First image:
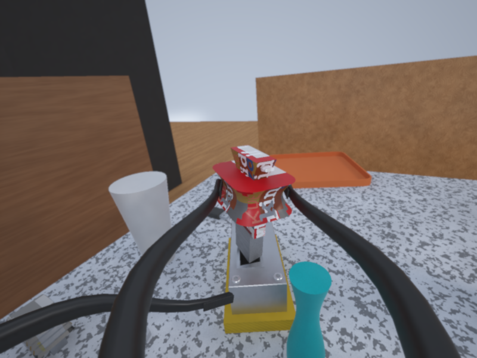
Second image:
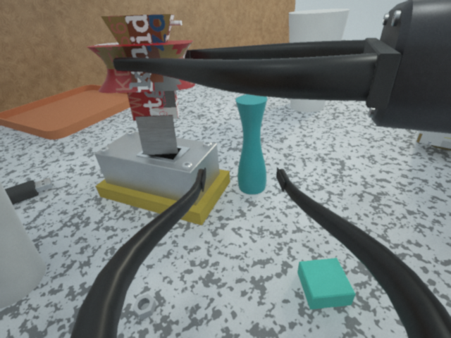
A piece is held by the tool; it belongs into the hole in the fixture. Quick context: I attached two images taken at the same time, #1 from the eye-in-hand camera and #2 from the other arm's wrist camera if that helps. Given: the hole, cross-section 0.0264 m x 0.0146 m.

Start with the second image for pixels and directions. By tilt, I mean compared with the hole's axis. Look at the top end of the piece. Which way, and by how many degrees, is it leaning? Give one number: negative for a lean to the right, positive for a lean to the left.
-3°

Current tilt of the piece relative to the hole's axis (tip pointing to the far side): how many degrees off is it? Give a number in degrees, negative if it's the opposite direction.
-4

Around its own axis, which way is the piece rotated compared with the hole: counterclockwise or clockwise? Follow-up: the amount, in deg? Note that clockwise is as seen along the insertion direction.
counterclockwise, 26°

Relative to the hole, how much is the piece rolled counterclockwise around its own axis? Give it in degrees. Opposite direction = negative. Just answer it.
26

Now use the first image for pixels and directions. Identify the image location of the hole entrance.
(249, 252)

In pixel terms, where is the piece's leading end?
(249, 251)

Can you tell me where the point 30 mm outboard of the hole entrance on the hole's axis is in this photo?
(247, 222)

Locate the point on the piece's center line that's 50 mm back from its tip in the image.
(250, 198)

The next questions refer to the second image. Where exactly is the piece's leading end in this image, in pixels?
(162, 150)

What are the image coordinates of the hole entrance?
(163, 151)

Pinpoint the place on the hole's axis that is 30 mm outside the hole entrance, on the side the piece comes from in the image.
(154, 113)

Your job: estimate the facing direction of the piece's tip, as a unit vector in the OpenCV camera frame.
[0.03, 0.87, 0.50]

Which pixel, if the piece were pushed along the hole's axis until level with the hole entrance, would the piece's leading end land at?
(162, 151)

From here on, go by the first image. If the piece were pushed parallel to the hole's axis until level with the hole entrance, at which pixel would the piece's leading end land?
(249, 252)
